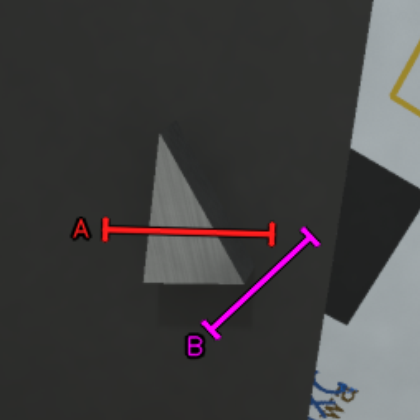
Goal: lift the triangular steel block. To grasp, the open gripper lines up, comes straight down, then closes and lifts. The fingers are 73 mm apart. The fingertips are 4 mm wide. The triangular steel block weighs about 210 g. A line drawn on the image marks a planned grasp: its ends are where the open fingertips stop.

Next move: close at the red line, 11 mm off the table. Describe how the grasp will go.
It's held firmly, and lifts cleanly.
